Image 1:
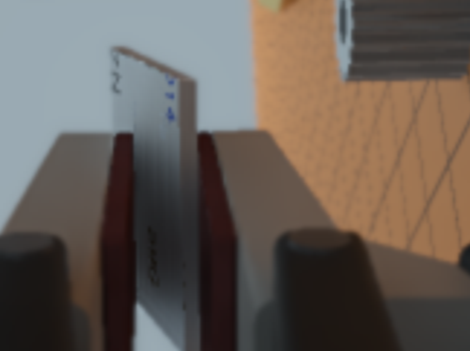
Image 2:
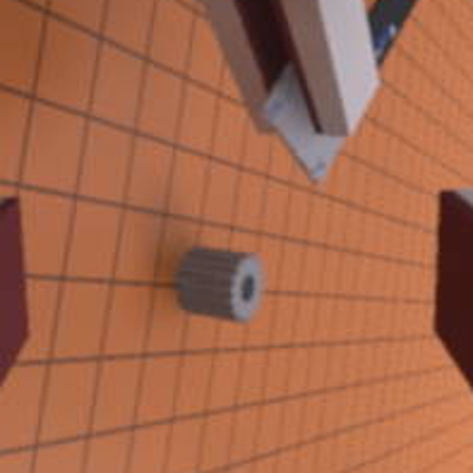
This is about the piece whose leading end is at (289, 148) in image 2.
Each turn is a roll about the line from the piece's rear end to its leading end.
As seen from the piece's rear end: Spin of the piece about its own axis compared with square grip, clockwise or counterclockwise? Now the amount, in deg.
clockwise, 20°
